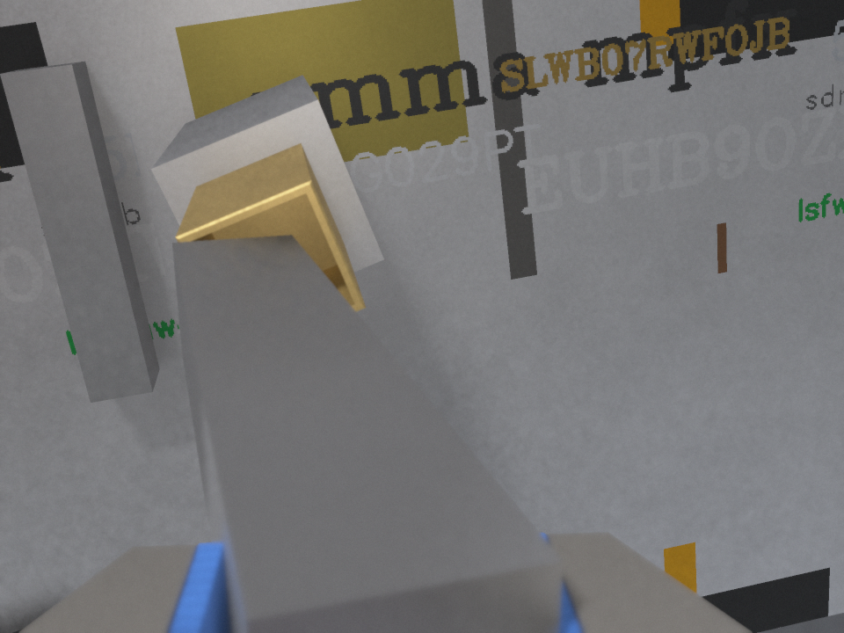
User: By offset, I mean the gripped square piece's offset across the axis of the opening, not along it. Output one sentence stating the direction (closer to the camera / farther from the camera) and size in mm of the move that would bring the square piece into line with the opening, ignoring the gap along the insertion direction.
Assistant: Move it 1.9 mm closer to the camera.
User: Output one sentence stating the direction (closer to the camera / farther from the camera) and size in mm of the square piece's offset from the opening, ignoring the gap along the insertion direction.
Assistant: The square piece is 1.9 mm farther from the camera.
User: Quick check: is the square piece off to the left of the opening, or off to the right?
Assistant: It's off to the left.
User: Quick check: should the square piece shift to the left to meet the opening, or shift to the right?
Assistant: It should shift to the right.
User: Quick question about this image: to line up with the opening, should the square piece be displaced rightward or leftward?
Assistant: It should be displaced rightward.
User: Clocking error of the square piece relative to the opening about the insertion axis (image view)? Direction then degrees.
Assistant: CW 21.2 deg
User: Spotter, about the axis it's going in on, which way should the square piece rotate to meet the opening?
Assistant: Counterclockwise
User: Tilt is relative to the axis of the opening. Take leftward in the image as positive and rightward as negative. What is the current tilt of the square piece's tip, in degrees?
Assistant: 7.8°
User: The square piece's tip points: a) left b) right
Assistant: a
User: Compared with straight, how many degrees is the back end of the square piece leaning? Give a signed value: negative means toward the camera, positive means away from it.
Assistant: -2.4°
